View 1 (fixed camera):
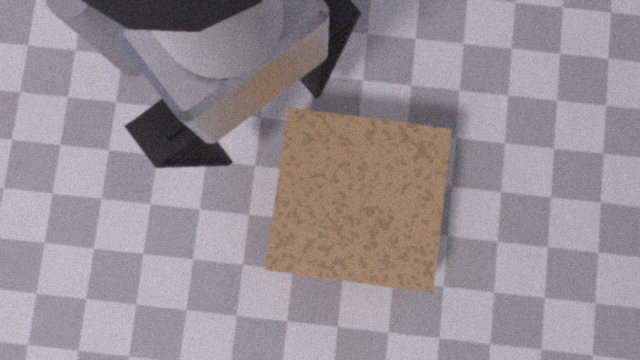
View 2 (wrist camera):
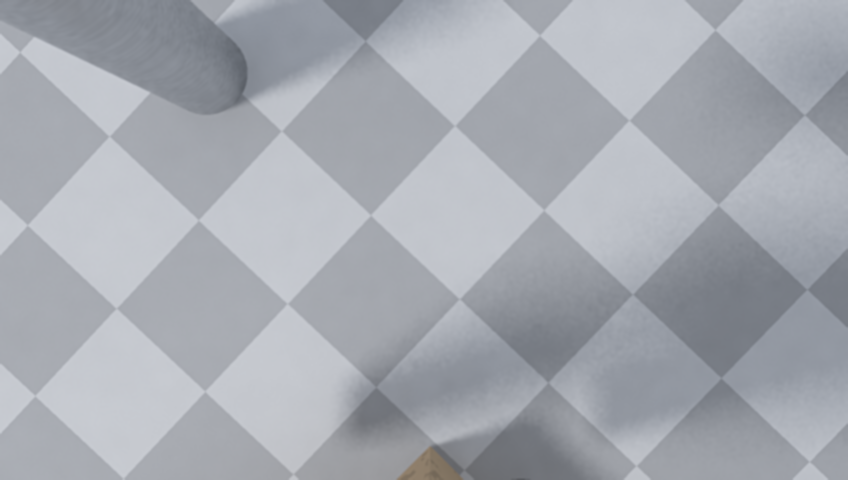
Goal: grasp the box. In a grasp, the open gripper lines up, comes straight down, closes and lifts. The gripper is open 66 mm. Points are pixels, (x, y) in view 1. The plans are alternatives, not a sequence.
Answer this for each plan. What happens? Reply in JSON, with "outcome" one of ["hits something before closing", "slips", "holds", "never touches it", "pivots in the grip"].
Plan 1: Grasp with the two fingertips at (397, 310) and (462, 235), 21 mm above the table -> {"outcome": "slips"}
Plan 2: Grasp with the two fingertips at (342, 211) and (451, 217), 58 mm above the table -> {"outcome": "never touches it"}
